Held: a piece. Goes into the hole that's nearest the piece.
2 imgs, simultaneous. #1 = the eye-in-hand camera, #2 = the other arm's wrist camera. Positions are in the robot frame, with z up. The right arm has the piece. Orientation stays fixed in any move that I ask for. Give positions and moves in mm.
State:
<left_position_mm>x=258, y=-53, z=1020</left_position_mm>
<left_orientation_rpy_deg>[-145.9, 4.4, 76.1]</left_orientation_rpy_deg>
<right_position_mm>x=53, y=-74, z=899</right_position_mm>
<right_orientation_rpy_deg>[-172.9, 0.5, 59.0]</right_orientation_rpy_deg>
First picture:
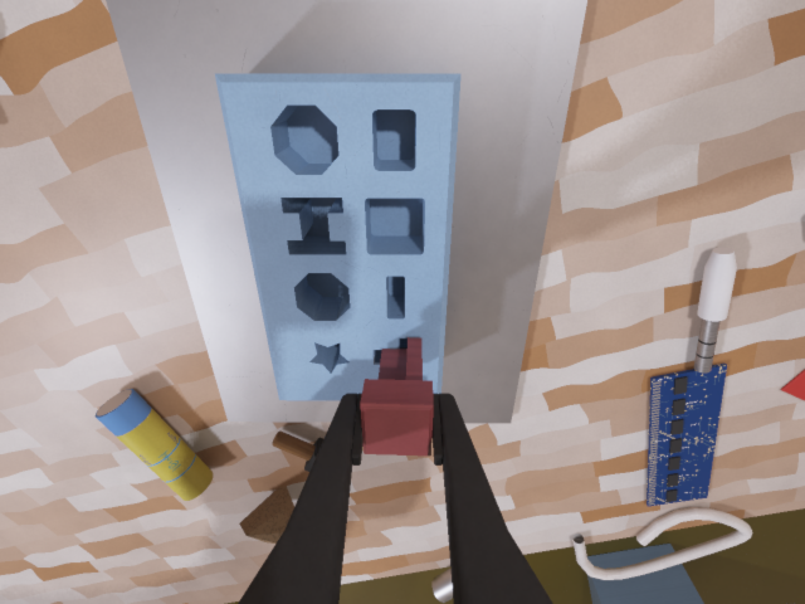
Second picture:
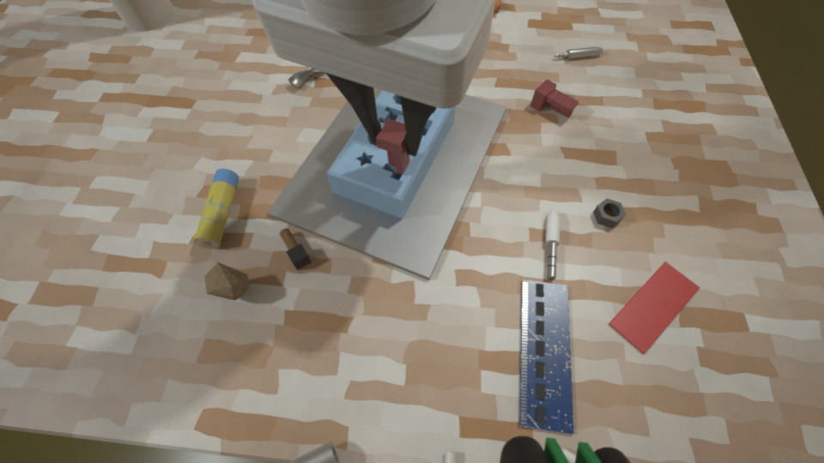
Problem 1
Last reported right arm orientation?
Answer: [-172.9, 0.5, 59.0]
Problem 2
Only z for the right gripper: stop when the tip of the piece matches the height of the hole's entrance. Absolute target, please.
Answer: x=53, y=-74, z=898
